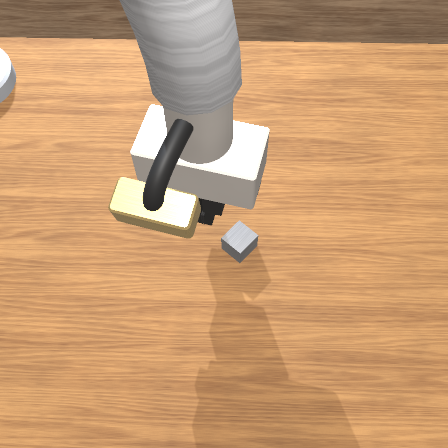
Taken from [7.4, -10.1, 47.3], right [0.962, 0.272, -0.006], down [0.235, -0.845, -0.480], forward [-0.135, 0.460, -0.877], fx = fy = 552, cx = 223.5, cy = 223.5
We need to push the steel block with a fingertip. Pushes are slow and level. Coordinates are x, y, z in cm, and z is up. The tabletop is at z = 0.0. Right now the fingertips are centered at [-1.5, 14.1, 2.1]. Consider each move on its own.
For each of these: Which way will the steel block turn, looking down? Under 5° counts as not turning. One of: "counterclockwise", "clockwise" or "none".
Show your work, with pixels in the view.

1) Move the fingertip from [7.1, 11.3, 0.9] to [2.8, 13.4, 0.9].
Center of mass: [239, 241]
Path: [287, 269] to [247, 238]
Looking along the push, its line passes 0.9 cm right of the center of mass.
Pushing on the right turns it counterclockwise.
Answer: counterclockwise

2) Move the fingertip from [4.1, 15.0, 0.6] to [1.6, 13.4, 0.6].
Center of mass: [239, 241]
Path: [264, 228] to [235, 236]
Looking along the push, its line passes 0.9 cm right of the center of mass.
Pushing on the right turns it counterclockwise.
Answer: counterclockwise

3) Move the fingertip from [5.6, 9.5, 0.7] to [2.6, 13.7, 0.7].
Center of mass: [239, 241]
Path: [266, 282] to [246, 235]
Looking along the push, its line passes 0.9 cm right of the center of mass.
Pushing on the right turns it counterclockwise.
Answer: counterclockwise
